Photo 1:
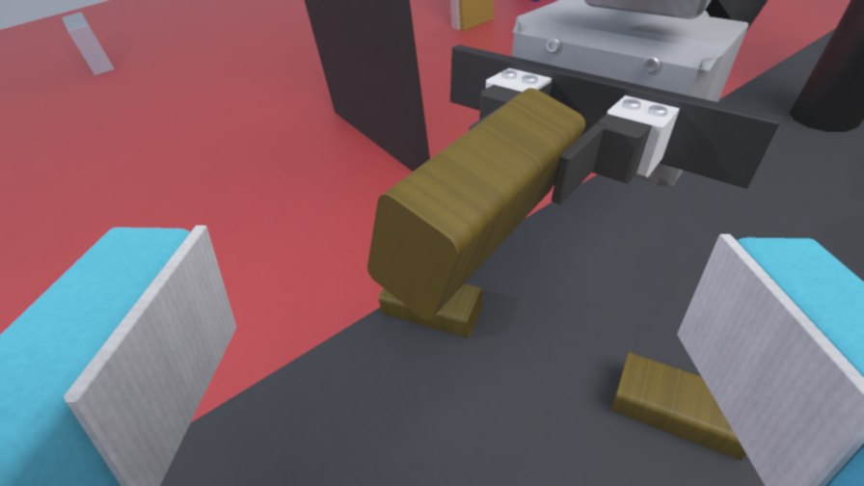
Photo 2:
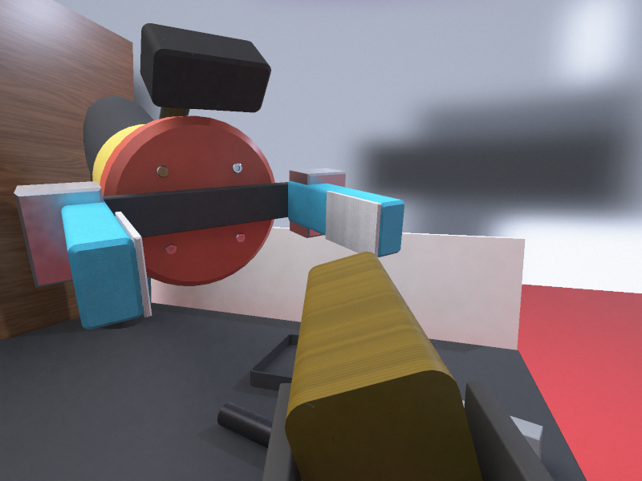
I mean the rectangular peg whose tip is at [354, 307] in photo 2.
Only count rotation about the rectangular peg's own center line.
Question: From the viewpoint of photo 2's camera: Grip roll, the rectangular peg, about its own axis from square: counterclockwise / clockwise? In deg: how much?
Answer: Counterclockwise, 16°
